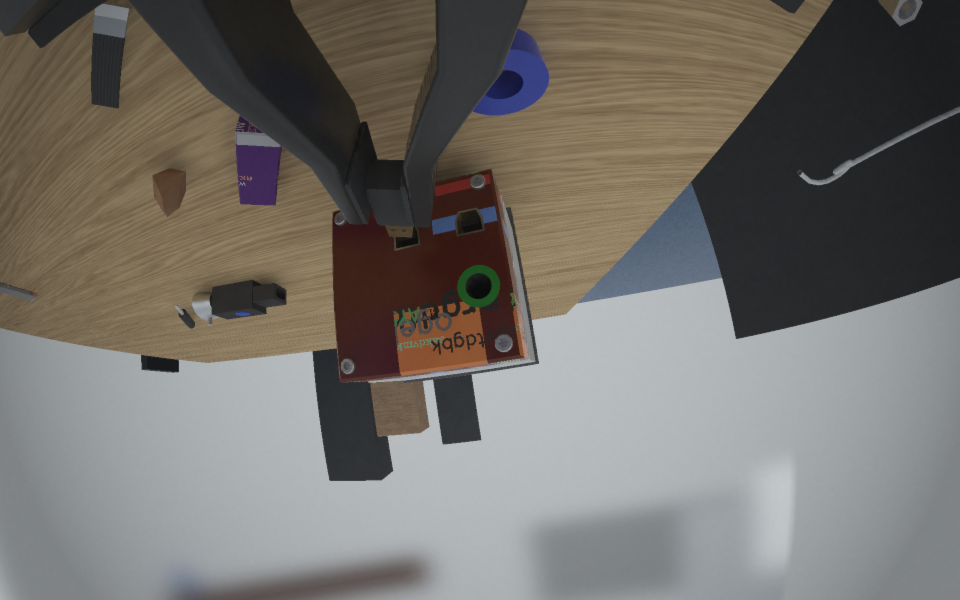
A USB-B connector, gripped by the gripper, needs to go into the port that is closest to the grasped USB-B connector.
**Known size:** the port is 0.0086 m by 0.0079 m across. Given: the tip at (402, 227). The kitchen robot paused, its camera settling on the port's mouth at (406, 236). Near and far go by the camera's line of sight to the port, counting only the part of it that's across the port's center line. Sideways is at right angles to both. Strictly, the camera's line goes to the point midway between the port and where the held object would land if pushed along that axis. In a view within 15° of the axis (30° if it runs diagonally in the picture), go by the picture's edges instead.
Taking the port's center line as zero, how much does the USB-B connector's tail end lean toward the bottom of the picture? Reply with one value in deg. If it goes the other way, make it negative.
-13
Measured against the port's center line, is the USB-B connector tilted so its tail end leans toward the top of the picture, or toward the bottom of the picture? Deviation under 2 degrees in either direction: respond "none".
up
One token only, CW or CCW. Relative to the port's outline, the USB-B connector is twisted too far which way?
CW
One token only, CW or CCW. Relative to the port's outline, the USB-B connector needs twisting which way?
CCW
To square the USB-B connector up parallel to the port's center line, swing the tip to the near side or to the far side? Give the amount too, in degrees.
near side, 9 degrees
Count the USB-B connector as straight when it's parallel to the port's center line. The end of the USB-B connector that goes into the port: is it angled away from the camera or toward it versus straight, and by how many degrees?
Away from the camera, 9°
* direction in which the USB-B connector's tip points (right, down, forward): [-0.08, 0.25, 0.96]
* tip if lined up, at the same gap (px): (401, 231)
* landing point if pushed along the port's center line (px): (407, 232)
